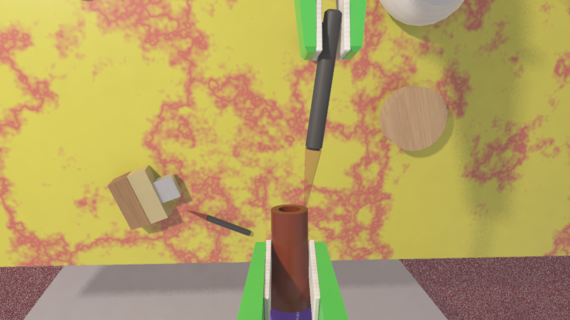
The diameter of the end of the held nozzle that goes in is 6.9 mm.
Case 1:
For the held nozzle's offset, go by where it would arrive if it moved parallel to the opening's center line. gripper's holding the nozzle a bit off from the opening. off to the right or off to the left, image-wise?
to the right
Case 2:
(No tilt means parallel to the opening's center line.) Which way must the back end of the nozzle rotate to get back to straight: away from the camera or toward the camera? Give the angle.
Away from the camera, 4°
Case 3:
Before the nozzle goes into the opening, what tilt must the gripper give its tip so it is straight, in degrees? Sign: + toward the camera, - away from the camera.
+4°
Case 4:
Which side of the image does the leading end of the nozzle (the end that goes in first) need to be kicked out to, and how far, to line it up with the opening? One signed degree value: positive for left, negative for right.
-8°
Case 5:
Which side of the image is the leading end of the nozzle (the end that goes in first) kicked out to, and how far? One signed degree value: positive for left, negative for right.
8°
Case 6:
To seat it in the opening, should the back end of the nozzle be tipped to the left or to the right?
left
